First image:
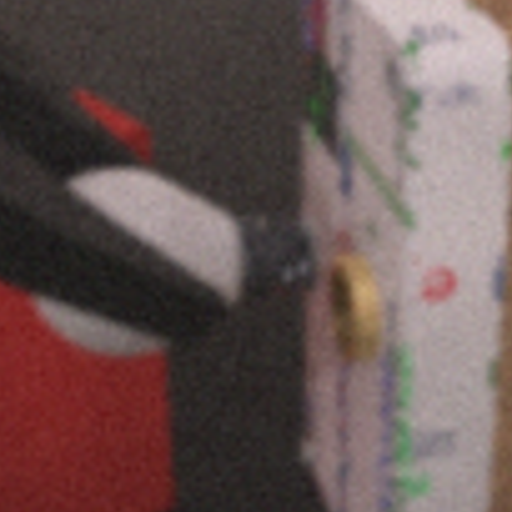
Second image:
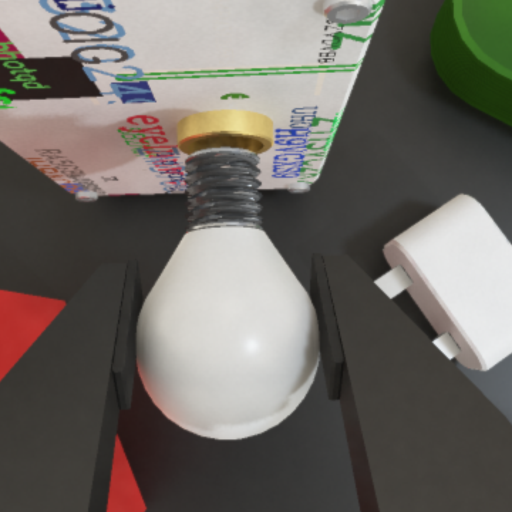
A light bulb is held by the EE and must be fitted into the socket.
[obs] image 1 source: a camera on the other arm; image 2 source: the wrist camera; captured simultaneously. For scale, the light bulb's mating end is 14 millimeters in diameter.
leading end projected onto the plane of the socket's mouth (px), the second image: (221, 129)
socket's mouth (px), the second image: (225, 147)

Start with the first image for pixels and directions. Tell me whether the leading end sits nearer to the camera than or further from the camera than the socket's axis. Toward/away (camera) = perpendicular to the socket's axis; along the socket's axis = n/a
nearer

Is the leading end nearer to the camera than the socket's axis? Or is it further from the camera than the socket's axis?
nearer

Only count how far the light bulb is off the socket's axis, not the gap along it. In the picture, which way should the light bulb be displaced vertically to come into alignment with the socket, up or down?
Down

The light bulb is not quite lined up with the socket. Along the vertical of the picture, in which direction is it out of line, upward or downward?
Upward
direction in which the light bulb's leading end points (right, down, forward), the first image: [0.92, -0.10, 0.39]
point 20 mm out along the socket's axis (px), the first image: (230, 322)

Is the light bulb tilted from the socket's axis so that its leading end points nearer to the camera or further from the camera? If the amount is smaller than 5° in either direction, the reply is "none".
none
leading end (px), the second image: (222, 158)
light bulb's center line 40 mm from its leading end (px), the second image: (229, 390)
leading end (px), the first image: (311, 252)
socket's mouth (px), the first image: (341, 310)
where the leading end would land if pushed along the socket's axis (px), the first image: (341, 249)
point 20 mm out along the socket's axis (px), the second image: (229, 246)

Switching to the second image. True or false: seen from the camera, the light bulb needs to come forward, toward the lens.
False
